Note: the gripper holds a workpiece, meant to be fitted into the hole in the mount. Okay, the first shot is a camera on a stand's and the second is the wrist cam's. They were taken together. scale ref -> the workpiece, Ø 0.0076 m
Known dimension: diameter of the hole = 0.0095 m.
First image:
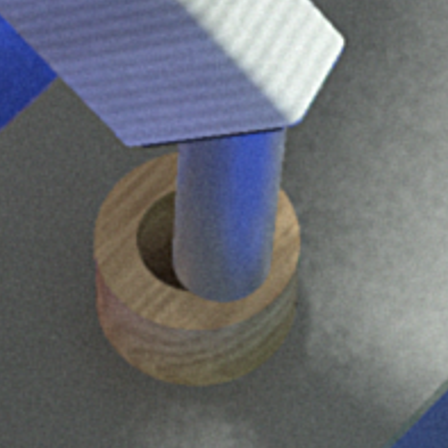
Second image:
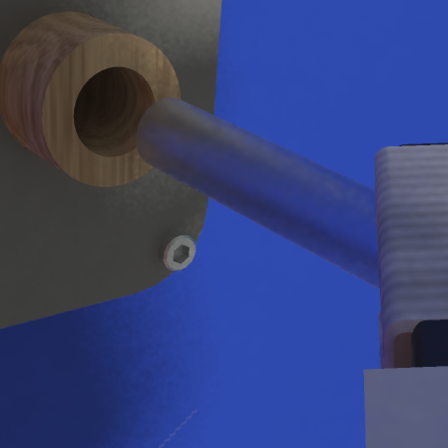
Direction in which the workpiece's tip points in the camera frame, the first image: [-0.02, 0.42, 0.91]
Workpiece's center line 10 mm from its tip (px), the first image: (227, 196)
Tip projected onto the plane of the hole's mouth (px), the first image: (221, 280)
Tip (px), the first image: (221, 257)
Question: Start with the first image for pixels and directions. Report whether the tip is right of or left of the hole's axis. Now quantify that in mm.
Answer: 2 mm right
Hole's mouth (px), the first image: (196, 239)
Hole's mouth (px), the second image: (115, 112)
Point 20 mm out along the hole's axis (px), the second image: (236, 176)
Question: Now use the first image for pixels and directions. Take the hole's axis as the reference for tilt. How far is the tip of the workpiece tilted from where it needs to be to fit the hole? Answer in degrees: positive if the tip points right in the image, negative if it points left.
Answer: -2°
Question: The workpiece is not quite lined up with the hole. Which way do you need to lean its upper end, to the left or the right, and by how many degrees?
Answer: To the left, 2°
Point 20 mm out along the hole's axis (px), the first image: (198, 103)
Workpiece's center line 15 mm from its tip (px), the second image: (262, 181)
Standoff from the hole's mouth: 4 mm
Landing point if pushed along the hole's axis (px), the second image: (147, 123)
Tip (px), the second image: (166, 133)
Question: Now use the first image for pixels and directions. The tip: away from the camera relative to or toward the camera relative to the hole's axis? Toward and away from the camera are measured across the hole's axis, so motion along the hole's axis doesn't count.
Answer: Toward
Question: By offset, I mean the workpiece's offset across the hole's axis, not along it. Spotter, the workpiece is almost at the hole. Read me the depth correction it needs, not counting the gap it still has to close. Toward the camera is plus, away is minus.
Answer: -4 mm
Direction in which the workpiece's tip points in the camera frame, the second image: [-0.75, -0.42, 0.52]
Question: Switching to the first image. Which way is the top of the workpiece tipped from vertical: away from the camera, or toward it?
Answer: toward
